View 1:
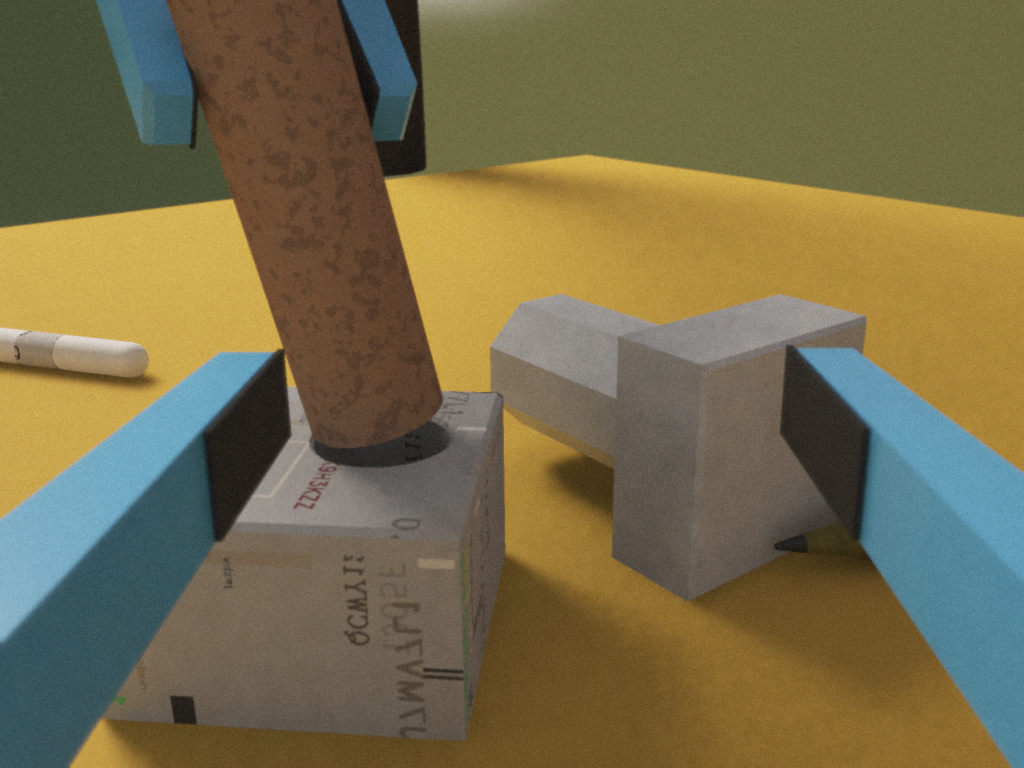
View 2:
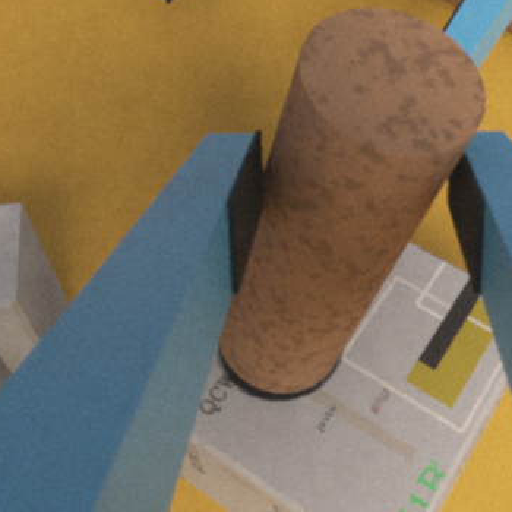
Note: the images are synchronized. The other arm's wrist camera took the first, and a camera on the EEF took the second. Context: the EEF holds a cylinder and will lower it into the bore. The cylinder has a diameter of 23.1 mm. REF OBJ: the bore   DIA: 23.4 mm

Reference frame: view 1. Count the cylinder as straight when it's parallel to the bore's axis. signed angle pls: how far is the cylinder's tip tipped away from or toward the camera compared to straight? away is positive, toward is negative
+3°
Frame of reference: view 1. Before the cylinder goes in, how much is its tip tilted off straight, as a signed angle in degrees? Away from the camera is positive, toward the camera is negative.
+3°
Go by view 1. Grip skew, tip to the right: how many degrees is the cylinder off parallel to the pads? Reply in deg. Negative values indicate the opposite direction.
15
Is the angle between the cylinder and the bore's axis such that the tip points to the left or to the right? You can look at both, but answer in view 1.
Right
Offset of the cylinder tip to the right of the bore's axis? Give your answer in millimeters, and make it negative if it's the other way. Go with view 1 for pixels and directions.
-0.5
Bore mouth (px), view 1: (382, 437)
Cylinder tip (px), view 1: (377, 413)
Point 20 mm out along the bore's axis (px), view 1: (375, 325)
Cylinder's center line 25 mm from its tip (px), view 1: (336, 277)
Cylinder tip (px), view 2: (280, 332)
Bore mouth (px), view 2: (279, 338)
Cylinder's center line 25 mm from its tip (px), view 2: (309, 267)
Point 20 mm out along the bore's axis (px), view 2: (276, 286)
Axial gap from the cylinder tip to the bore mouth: 4.2 mm
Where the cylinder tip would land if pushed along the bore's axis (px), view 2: (280, 342)
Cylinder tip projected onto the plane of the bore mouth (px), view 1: (378, 435)
